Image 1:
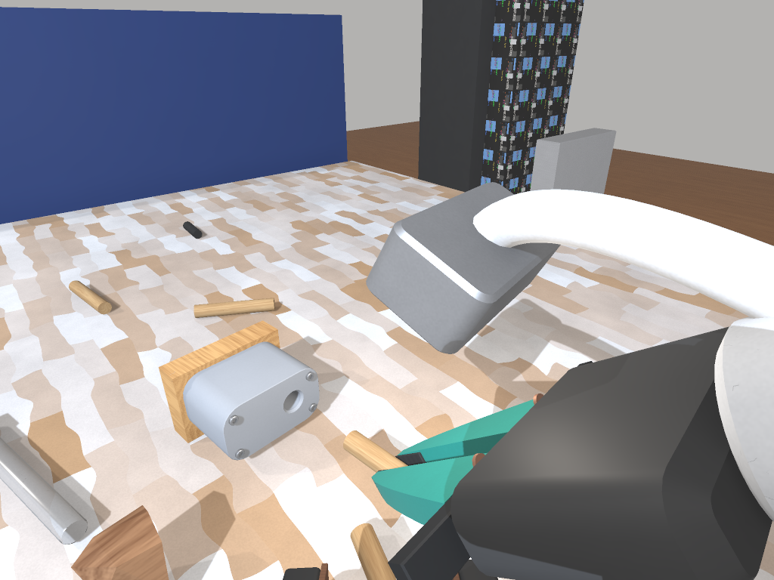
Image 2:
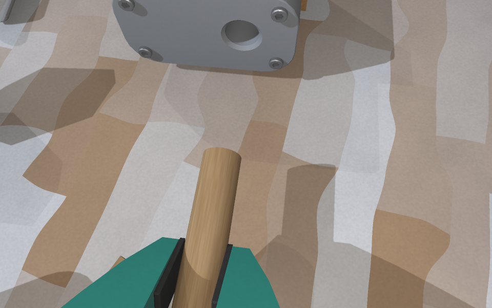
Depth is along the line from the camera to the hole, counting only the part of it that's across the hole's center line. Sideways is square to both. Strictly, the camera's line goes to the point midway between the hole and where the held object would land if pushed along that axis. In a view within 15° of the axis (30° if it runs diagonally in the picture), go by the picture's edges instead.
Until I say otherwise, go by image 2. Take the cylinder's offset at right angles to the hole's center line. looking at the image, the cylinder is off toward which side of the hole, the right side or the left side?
the right side
